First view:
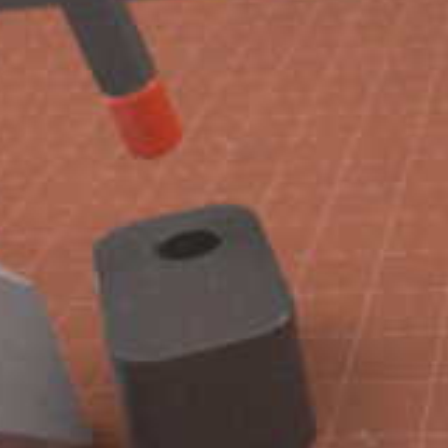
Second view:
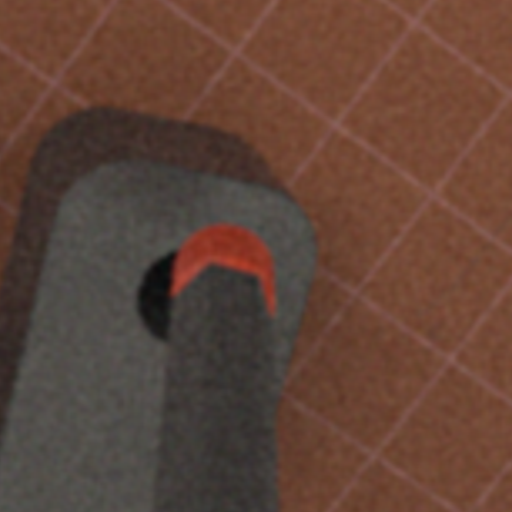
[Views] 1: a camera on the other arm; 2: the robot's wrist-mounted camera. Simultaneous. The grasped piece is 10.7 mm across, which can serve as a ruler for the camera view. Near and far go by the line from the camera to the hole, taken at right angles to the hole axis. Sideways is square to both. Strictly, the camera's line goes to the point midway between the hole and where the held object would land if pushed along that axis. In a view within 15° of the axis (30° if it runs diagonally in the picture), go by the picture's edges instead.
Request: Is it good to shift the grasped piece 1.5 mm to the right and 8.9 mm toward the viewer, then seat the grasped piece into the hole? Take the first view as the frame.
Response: No. Swing the grasped piece's back end 11° to the right and 3° away from the viewer, pivoting on its leading end. Then make that move, and push it straight in.
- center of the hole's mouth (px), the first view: (188, 243)
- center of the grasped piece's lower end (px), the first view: (158, 146)
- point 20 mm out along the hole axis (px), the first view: (166, 145)
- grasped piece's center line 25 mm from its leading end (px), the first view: (104, 27)
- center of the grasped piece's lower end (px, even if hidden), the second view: (224, 268)
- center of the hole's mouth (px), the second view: (189, 298)
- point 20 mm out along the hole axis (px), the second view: (220, 356)
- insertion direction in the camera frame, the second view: [-0.14, -0.26, 0.96]
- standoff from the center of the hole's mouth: 16.5 mm
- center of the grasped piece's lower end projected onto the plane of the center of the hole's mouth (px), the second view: (197, 224)
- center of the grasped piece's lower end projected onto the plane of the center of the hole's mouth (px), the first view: (176, 225)
